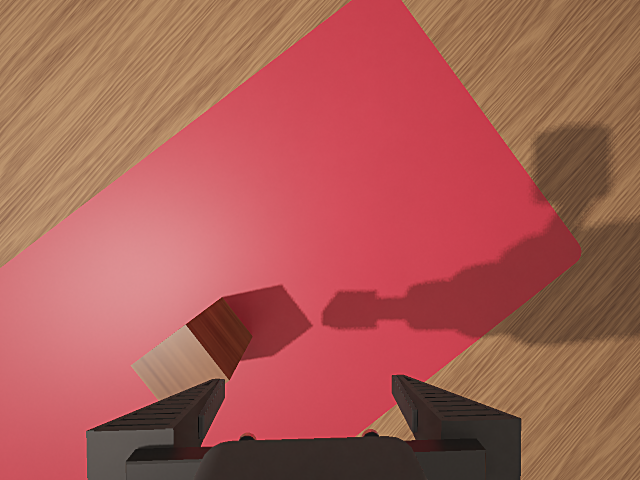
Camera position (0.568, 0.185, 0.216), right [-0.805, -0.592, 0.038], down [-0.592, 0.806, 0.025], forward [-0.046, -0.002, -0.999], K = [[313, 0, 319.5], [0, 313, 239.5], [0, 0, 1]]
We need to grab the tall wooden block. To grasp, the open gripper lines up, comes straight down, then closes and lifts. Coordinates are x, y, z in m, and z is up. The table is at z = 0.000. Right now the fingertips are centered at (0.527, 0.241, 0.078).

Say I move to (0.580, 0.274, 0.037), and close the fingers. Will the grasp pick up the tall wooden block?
Yes.
